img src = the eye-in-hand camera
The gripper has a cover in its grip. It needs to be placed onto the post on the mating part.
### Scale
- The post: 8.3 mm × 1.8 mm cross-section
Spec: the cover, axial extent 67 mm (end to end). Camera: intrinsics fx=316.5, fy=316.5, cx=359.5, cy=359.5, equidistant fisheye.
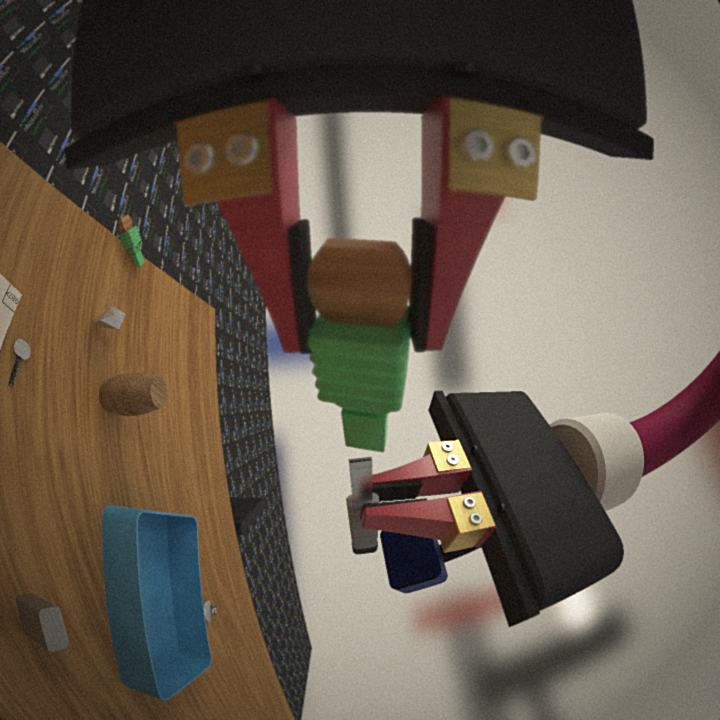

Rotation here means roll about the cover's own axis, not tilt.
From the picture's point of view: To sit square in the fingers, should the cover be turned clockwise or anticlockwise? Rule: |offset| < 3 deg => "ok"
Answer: Anticlockwise
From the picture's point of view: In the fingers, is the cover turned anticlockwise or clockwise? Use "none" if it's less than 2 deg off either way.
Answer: Clockwise
